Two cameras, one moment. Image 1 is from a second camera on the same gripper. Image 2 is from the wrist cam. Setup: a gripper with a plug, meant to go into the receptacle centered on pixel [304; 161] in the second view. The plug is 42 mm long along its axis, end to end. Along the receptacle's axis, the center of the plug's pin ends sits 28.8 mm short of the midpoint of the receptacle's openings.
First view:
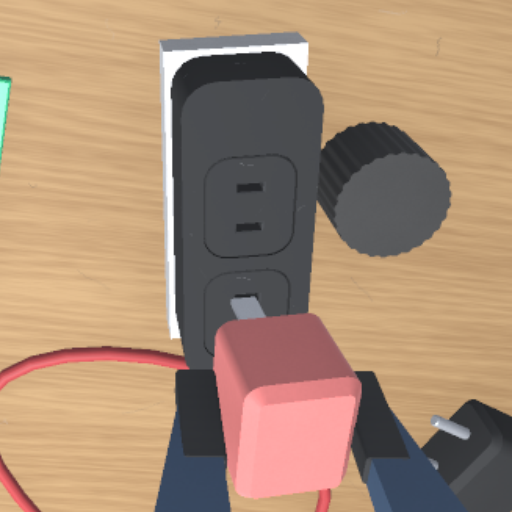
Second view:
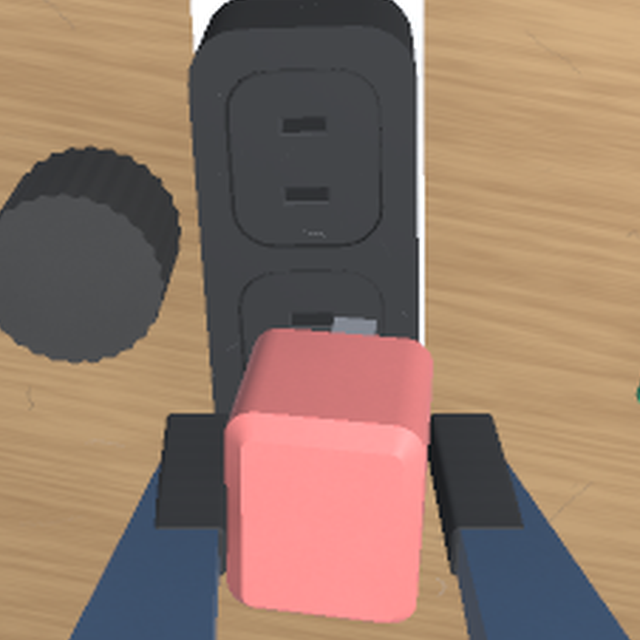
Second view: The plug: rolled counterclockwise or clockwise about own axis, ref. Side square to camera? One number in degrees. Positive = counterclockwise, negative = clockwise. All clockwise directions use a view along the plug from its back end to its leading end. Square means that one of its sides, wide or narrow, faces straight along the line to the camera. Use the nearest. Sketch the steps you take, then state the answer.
Across its leading end, its midline runs from x=334, y=355 to x=374, y=359
Square to the camera, that would run from x=334, y=353 to x=374, y=361
So it's rolled about 8° counterclockwise
So: 8
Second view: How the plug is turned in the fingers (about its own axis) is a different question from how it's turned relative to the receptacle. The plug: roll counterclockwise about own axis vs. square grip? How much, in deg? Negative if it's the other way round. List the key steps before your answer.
Across its leading end, its midline runs from x=334, y=355 to x=374, y=359
Square in the fingers, that would run from x=334, y=355 to x=374, y=359
So it's rolled about 0°
So: 0
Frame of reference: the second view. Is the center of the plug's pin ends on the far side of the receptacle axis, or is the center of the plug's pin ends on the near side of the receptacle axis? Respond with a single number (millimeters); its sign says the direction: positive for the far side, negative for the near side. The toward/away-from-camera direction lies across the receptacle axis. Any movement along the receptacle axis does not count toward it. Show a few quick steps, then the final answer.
The second view: leading end at x=354, y=357, receptacle at x=304, y=161
The first view: leading end at x=240, y=319, receptacle at x=246, y=315
Let g be the gap along the axis, d the offset away from the second view's camera, and s the offset to the right in the second view
s ≈ 10.3 mm
In the second view it looks 29.1 mm out along the axis: 0.38 g + 0.92 d - 0.06 s = 29.1
In the first view it looks 0.6 mm out along the axis: 0.63 g - 0.72 d - 0.29 s = 0.6
Solving: g = 28.9 mm, d = 20.3 mm
So: 20.3
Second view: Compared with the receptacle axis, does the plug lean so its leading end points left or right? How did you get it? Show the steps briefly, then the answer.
Leading end at x=354, y=357
30 mm back along its center line: x=331, y=473
If it were straight, that would be at x=351, y=474
The difference has a component of 20.2 px left
At about 7.54 px/mm, that's 20.2 / 7.54 = 2.7 mm
Its back end leans asin(2.7 / 30) = 5° that way, so its leading end points right
So: Right
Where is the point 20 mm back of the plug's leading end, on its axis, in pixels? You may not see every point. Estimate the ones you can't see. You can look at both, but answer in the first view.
x=265, y=373
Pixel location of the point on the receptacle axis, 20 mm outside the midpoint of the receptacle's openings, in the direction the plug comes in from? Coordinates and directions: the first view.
x=261, y=359
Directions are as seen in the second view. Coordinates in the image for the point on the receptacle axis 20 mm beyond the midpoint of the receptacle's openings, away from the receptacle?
x=298, y=209
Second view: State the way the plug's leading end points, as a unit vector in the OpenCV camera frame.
[0.17, -0.39, 0.90]
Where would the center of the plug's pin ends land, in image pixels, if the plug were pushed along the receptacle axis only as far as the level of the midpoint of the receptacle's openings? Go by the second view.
x=356, y=272
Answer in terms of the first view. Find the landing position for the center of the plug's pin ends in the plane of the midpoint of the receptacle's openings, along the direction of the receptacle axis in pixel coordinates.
x=220, y=258
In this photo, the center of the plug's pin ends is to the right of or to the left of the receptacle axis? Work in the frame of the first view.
Left
